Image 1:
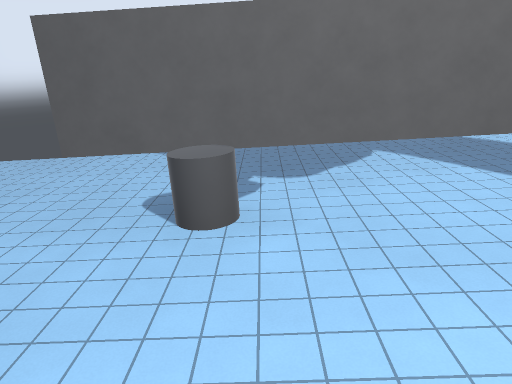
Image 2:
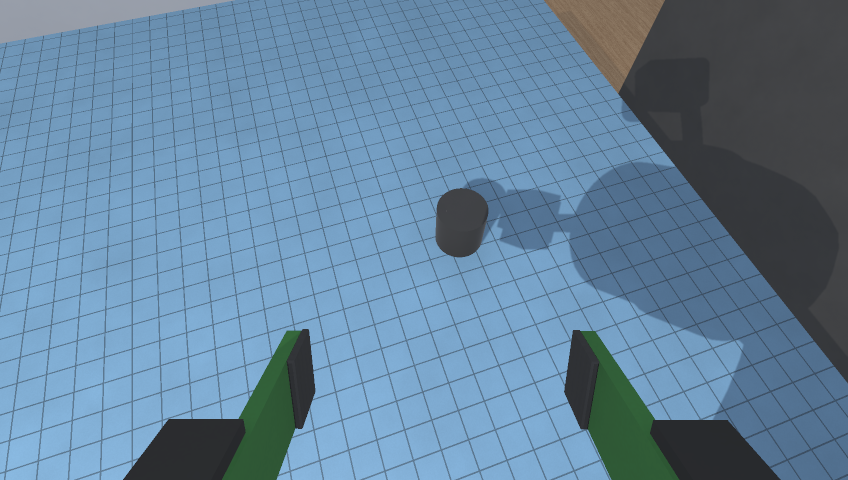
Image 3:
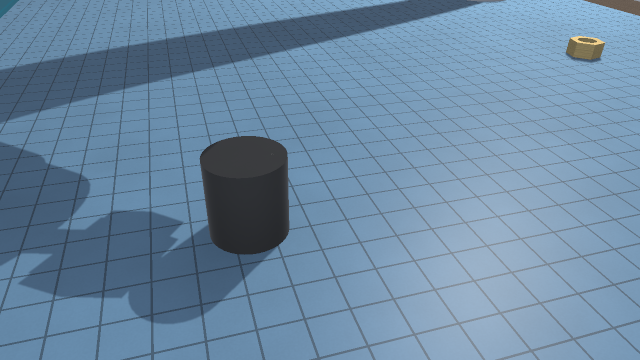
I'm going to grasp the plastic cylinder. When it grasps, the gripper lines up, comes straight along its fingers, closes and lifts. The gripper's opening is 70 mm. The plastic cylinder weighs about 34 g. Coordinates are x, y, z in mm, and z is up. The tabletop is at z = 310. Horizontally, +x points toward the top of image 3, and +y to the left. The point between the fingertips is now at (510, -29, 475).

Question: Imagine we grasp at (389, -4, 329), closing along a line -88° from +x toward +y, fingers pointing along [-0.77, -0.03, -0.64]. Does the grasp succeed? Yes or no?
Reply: Yes
